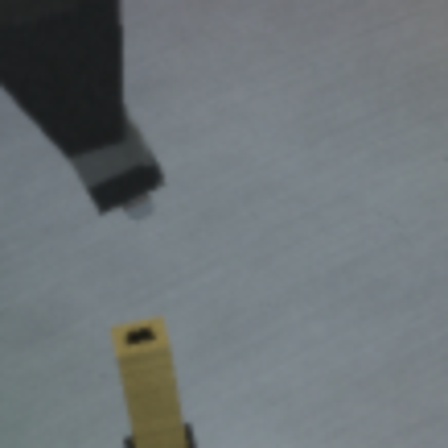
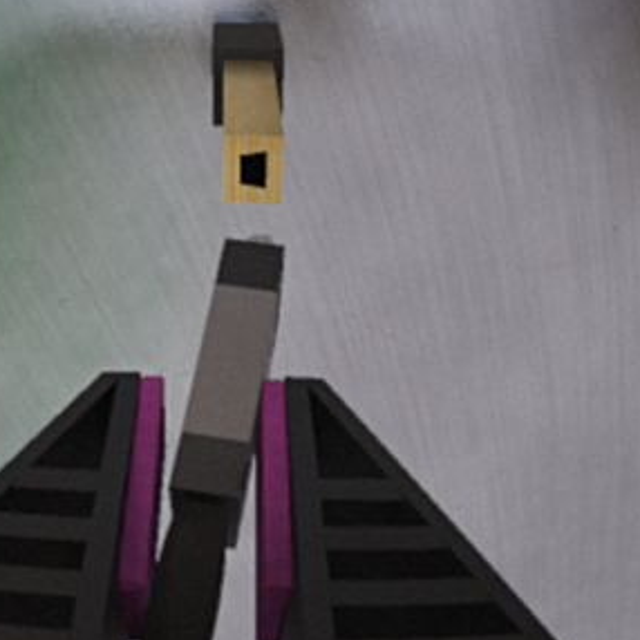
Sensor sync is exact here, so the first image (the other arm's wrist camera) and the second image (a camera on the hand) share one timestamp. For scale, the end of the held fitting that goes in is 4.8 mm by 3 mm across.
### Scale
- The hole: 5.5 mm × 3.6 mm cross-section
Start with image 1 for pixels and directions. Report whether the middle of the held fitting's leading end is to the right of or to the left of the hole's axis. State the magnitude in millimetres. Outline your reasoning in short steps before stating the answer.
Leading end at (144, 215), hole at (139, 335)
Gap along the axis ≈ 27.1 mm
Pushed straight in, it lands at (164, 330)
Its miss has a component of 24.9 px to the right
Scale that way ≈ 5.51 px/mm
Offset = 24.9 / 5.51 = 4.5 mm
Answer: 4.5 mm right

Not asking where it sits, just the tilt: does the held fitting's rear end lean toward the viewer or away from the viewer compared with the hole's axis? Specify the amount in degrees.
9 degrees away

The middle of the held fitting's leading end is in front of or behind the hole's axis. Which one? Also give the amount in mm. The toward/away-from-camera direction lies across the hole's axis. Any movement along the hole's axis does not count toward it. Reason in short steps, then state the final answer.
Image 1: leading end at (144, 215), hole at (139, 335)
Image 2: leading end at (260, 244), hole at (253, 169)
Let g be the gap along the axis, d the offset away from image 1's camera, and s the offset to the right in image 1
s ≈ 4.5 mm
In image 1 it looks 19.7 mm out along the axis: 0.72 g + 0.69 d - 0.01 s = 19.7
In image 2 it looks 0.3 mm across the axis (right is positive): -0.99 d + 0.12 s = 0.3
Solving: g = 27.2 mm, d = 0.2 mm
Answer: 0.2 mm behind

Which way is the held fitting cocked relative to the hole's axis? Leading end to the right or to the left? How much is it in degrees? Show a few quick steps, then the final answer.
Leading end at (144, 215)
10 mm back along its center line: (118, 169)
If it were straight, that would be at (137, 168)
The difference has a component of 18.6 px to the left
At about 6.17 px/mm, that's 18.6 / 6.17 = 3.0 mm
Its rear end leans asin(3.0 / 10) = 17° that way, so its leading end points to the right
Answer: 17 degrees right
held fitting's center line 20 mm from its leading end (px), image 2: (226, 413)
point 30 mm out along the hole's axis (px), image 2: (260, 297)
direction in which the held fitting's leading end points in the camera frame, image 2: [0.21, -0.78, 0.58]
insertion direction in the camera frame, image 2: [0.07, -0.58, 0.81]
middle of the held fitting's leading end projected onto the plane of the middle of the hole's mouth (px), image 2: (253, 138)
